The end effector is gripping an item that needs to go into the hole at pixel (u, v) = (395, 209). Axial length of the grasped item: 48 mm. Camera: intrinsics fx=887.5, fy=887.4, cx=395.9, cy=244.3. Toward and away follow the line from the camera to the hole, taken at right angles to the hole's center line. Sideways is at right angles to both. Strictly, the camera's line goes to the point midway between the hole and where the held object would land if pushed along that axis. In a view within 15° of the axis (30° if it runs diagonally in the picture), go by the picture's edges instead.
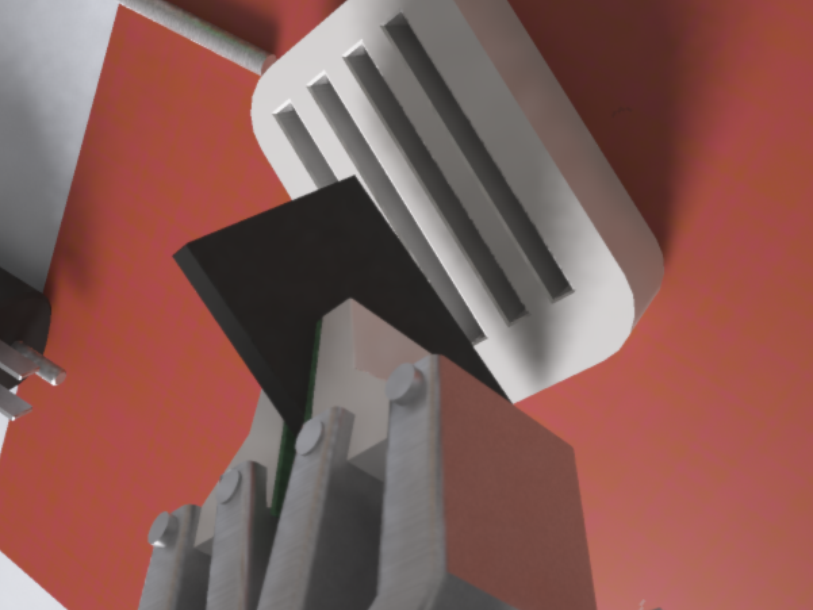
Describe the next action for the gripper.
Twist the item 3° clockwise, as seen from its tail end. Shift the item 0.0190 m toward the top of the picture. Then slide it straight in.
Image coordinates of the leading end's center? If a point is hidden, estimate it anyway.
(437, 308)
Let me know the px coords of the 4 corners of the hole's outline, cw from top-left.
(308, 86), (323, 73), (485, 336), (467, 346)
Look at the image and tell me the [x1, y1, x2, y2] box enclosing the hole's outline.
[308, 73, 485, 346]
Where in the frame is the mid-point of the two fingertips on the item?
(363, 362)
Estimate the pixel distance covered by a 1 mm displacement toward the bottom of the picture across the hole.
5.5
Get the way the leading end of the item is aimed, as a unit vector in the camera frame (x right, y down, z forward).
[0.42, -0.26, 0.87]
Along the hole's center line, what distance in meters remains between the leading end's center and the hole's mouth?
0.0054 m
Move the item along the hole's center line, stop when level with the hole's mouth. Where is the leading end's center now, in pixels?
(449, 299)
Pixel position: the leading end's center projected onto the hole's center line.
(382, 216)
